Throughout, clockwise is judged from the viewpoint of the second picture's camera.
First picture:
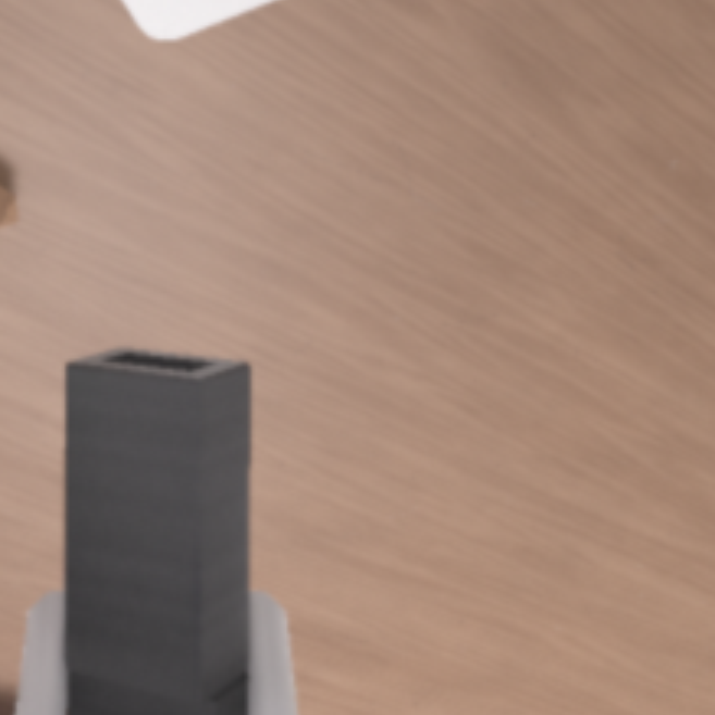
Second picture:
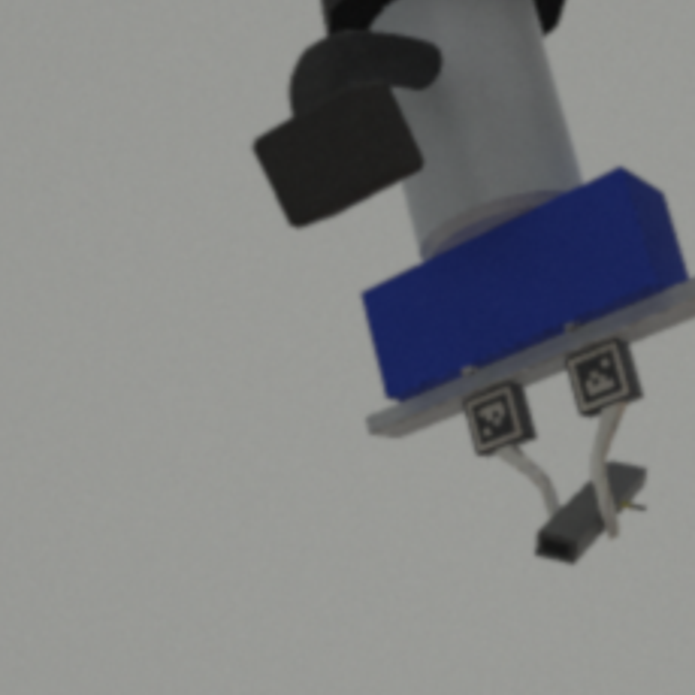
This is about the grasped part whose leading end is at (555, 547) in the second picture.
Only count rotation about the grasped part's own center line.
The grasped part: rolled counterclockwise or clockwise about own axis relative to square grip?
Clockwise
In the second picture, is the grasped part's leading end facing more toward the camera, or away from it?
Toward
